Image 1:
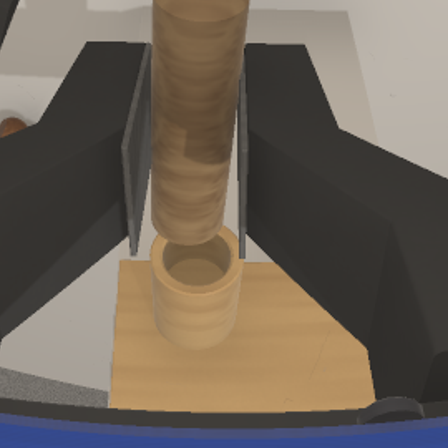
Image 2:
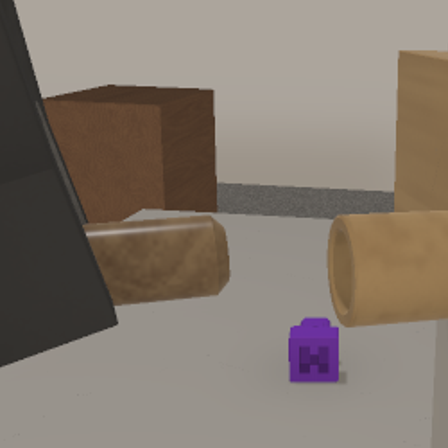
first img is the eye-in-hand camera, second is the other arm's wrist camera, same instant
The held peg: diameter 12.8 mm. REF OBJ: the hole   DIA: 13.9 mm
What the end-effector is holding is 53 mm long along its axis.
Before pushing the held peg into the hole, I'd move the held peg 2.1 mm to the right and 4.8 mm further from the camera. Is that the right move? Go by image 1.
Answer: No. Swing the held peg's rear end 2° nearer to the camera, pivoting on its tip. Then make that move, and push it straight in.
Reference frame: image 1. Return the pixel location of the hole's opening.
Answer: (196, 254)
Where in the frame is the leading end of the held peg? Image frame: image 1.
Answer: (186, 222)
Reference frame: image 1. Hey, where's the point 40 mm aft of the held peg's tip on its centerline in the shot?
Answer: (197, 53)
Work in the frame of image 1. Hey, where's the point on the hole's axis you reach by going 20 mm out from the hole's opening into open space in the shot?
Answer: (199, 199)
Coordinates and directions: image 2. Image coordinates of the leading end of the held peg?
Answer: (225, 254)
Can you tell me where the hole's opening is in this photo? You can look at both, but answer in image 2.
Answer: (340, 271)
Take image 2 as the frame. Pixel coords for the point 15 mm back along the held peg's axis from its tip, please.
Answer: (127, 262)
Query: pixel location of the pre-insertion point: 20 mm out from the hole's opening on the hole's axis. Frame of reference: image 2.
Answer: (221, 279)
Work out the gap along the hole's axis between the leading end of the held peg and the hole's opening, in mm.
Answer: 19.5 mm
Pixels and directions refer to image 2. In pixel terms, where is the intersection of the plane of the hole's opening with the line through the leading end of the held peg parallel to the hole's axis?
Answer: (344, 247)
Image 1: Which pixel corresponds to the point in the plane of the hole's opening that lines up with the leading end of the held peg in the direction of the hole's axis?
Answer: (186, 274)
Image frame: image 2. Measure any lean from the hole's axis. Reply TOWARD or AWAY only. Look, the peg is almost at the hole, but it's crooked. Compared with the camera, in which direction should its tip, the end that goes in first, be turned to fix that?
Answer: AWAY
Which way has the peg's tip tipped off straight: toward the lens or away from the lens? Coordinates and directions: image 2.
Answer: Toward the lens, by 2°.
